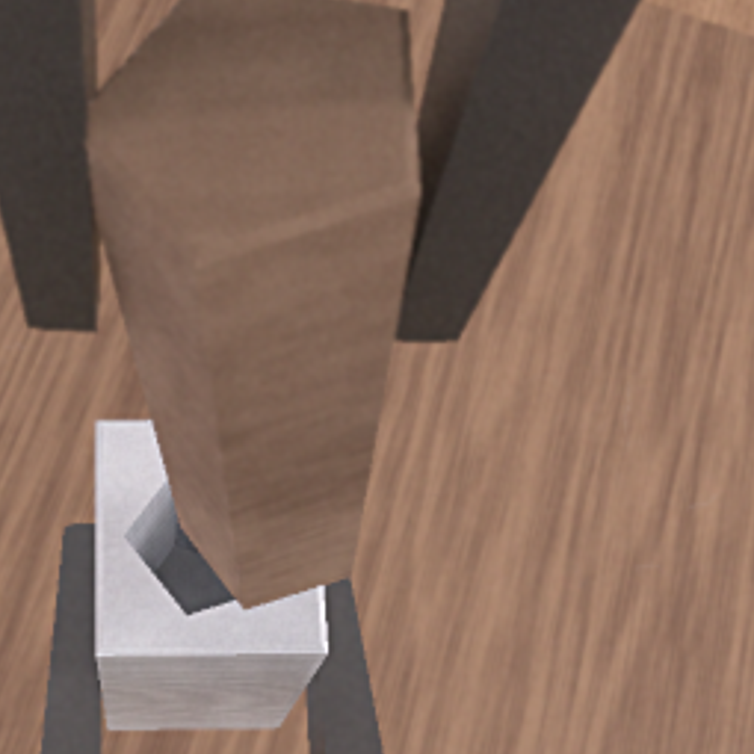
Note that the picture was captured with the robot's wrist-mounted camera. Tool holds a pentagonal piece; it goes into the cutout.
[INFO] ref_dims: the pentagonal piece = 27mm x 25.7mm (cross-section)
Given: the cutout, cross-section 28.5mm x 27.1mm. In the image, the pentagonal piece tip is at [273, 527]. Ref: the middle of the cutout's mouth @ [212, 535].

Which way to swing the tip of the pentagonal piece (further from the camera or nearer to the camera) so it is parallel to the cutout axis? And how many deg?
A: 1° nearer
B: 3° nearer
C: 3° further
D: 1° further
B
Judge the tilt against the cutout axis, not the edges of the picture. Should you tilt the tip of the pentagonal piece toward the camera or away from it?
toward
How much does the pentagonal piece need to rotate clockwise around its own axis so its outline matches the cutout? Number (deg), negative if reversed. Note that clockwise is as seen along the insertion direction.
-3
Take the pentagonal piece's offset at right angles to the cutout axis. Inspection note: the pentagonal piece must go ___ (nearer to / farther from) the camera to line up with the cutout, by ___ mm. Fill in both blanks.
Farther from, 2.6 mm
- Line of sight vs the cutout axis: 22°
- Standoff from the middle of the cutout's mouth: 15.7 mm
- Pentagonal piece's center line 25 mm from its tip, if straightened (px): [297, 455]
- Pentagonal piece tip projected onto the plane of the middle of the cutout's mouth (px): [262, 562]
